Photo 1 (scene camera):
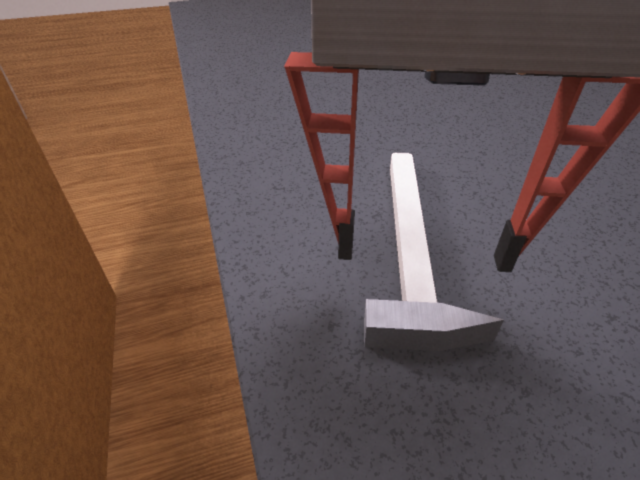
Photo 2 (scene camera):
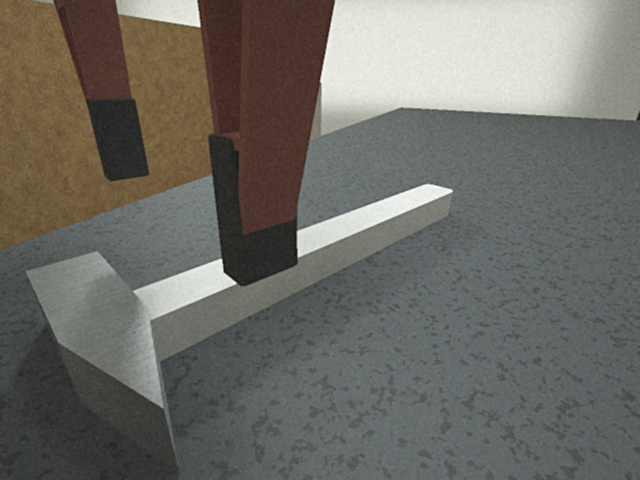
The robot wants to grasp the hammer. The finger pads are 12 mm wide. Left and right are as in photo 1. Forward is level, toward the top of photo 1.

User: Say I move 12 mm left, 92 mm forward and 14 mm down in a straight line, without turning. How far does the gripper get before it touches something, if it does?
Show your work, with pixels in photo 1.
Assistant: Path of the gripper's tip: [422, 257] to [384, 187]
Height above the table: 42 mm to 28 mm
Nothing is in the way.
Answer: All the way
